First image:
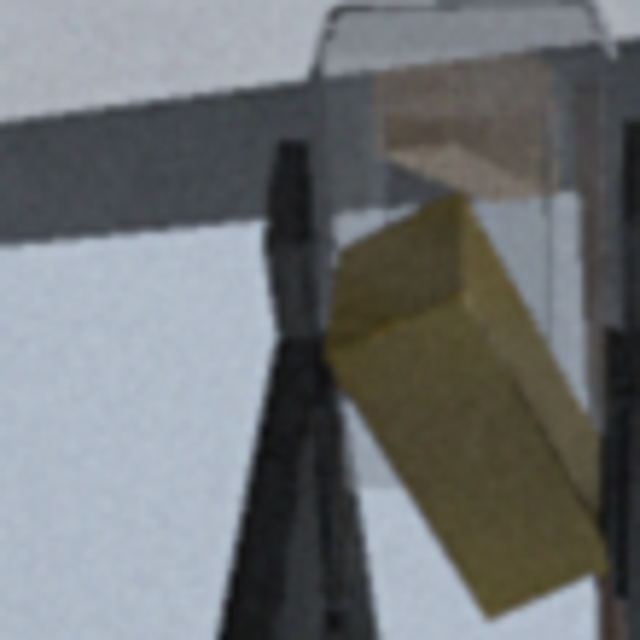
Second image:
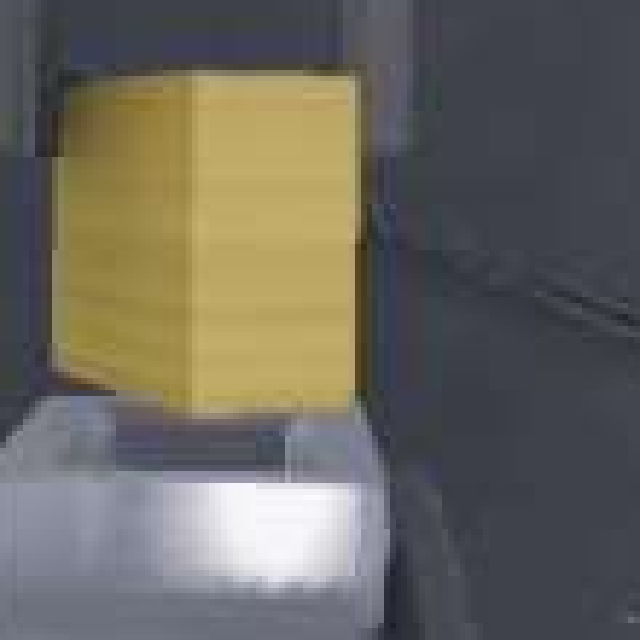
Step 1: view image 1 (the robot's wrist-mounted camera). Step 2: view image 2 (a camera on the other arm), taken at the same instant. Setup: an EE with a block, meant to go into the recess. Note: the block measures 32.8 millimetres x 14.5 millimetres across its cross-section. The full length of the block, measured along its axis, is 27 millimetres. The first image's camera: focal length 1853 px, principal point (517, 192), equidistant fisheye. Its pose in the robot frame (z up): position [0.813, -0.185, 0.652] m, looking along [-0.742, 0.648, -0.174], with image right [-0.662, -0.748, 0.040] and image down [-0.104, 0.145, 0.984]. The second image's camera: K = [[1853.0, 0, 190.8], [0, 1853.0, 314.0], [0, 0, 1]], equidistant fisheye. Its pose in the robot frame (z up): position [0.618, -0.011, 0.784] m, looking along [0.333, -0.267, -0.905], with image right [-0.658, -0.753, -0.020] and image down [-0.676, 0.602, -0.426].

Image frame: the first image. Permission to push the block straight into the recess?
No. Twist the block 25.9° clockwise, as seen from its back end. Shift the block 5.3 mm closer to the camera. Then guide it straight in.
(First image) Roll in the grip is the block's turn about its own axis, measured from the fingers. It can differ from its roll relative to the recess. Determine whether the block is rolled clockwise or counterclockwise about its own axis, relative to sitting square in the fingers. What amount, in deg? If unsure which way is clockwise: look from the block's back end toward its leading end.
25.9° counterclockwise
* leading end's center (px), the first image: (472, 343)
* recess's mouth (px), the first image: (469, 280)
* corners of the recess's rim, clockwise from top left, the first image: (382, 125), (549, 120), (551, 424), (395, 429)
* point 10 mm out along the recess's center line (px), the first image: (470, 317)
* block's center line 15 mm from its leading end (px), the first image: (473, 407)
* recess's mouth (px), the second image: (193, 433)
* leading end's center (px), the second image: (192, 388)
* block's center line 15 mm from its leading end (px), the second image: (194, 219)
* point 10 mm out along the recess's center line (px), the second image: (194, 325)
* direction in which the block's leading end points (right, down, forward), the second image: [-0.01, 1.00, 0.09]
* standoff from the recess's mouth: 4.9 mm
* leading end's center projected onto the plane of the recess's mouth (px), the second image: (191, 442)
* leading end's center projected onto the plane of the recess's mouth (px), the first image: (471, 325)
